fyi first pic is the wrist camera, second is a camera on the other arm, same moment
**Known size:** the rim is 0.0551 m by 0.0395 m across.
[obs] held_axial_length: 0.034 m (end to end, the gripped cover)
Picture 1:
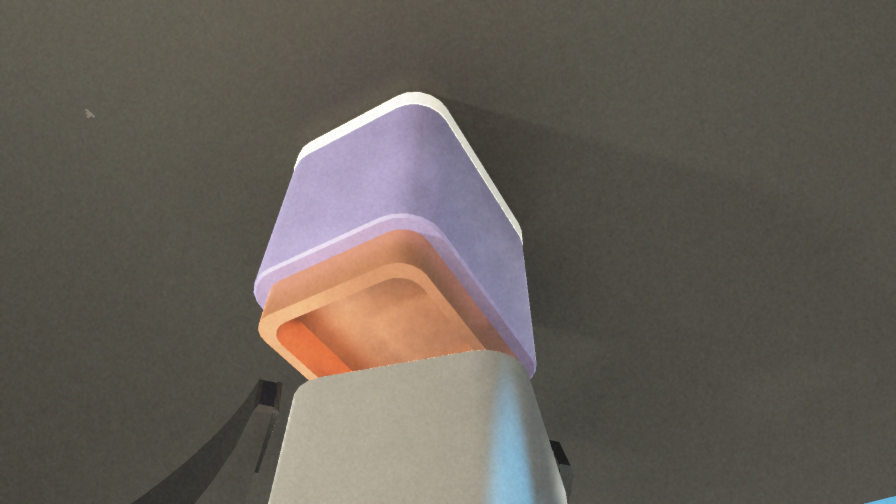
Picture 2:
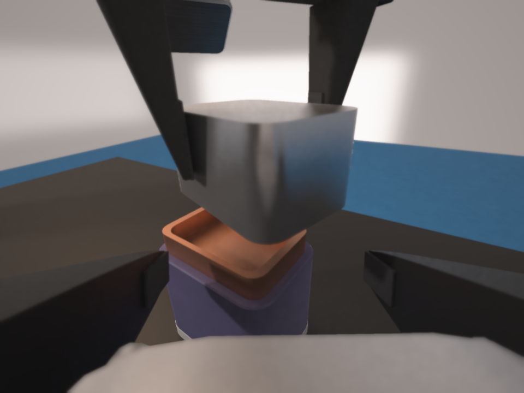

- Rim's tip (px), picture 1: (399, 370)
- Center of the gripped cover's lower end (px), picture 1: (441, 453)
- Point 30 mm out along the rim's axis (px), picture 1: (388, 500)
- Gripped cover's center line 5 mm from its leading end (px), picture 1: (441, 476)
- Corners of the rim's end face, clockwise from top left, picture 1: (246, 324), (410, 254), (534, 409), (391, 453)
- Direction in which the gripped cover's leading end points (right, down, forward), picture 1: [0.01, -0.65, 0.76]
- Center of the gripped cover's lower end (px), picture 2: (257, 194)
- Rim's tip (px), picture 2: (233, 229)
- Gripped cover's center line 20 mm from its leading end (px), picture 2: (255, 145)
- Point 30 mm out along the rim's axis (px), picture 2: (228, 163)
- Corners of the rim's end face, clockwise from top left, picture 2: (156, 230), (220, 197), (311, 227), (256, 283)
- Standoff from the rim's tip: 16.9 mm
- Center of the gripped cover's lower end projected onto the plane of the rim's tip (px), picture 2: (258, 230)
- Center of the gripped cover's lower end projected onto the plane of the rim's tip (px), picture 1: (443, 386)
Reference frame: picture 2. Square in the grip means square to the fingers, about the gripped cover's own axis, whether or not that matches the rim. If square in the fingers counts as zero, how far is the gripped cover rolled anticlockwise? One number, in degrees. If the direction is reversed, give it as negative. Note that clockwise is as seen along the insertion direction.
17
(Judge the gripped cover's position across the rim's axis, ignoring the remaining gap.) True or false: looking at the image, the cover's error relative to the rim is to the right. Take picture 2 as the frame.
True
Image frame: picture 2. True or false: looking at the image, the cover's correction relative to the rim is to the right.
False
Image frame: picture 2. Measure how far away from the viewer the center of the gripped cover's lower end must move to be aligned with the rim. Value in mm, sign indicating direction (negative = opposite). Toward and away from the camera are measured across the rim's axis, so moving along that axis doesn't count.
2.2
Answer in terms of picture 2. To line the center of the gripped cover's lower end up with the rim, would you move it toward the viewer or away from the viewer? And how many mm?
Away, 2.2 mm
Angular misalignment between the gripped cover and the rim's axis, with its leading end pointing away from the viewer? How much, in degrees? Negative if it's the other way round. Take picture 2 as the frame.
0
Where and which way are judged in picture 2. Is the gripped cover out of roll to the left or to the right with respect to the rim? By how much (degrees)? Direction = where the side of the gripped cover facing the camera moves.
Left, 14°
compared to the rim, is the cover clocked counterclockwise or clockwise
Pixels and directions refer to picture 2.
clockwise
